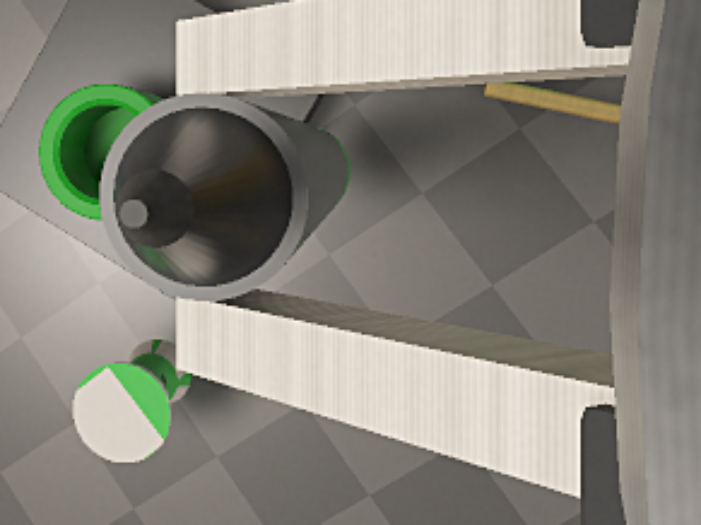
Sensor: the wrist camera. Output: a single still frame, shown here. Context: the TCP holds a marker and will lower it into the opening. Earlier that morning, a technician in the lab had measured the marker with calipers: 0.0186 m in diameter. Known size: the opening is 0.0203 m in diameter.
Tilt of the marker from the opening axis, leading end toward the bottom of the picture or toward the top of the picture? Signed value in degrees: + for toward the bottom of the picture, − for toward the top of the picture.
0

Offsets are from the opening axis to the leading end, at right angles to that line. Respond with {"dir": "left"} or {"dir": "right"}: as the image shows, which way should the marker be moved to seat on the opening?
{"dir": "left"}

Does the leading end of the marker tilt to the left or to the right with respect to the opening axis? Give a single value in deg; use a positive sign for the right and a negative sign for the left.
+1

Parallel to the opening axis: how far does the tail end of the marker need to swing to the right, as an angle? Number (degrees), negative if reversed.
+1

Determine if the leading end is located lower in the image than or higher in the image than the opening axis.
lower

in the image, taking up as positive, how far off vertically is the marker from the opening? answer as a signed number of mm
-3.7 mm

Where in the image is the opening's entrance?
(103, 152)

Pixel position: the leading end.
(301, 171)

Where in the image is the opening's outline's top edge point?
(103, 104)

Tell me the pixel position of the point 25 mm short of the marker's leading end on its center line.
(291, 173)

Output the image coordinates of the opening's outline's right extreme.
(151, 152)

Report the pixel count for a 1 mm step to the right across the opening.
4.6

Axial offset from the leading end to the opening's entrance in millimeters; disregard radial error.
Unclear from nearly end-on: about 0 to 6 mm. A side view would settle it.

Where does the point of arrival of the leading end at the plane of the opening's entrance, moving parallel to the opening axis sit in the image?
(302, 171)
